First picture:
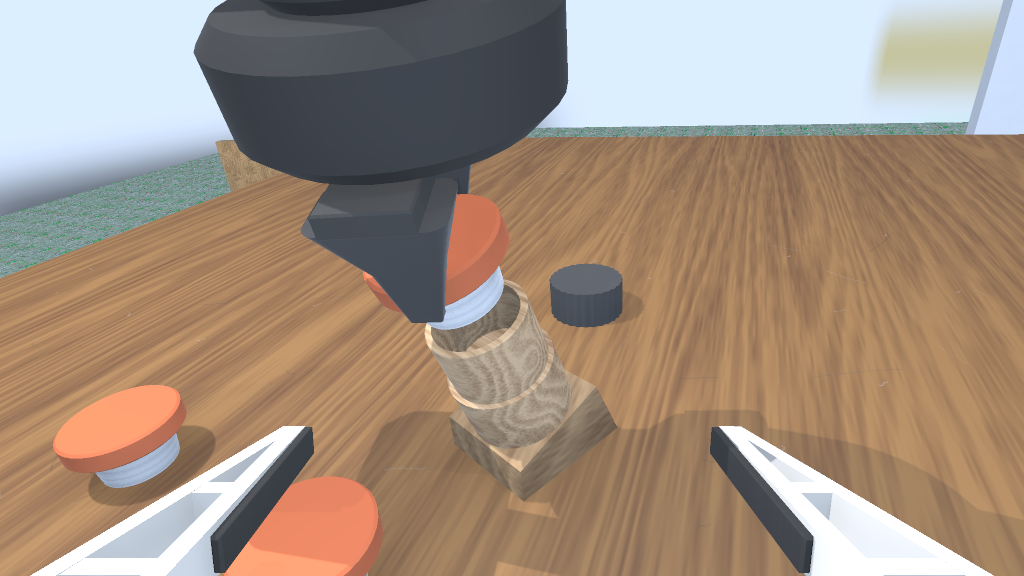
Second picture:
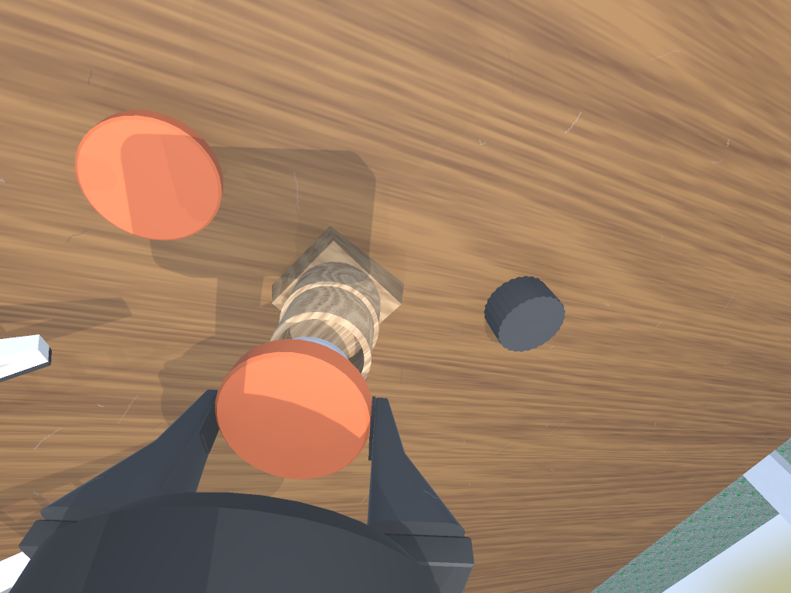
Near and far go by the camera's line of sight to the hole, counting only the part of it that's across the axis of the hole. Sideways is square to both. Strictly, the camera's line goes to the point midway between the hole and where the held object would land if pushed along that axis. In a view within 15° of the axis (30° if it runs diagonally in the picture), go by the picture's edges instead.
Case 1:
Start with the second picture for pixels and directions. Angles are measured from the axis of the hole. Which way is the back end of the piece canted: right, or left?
It's canted left.
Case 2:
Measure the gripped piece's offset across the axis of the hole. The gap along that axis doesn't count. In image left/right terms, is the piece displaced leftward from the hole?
Yes
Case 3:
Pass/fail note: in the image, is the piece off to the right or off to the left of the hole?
Off to the left
